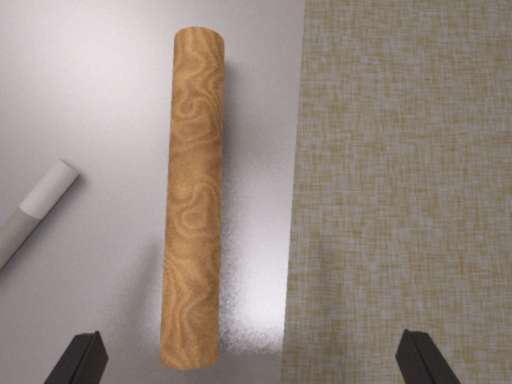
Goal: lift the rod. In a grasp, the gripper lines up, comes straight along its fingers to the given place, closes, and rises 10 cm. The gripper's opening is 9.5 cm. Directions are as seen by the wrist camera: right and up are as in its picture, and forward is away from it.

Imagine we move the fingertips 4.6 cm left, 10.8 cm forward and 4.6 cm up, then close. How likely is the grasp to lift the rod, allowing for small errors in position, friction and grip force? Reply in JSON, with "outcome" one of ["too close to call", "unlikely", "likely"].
{"outcome": "likely"}
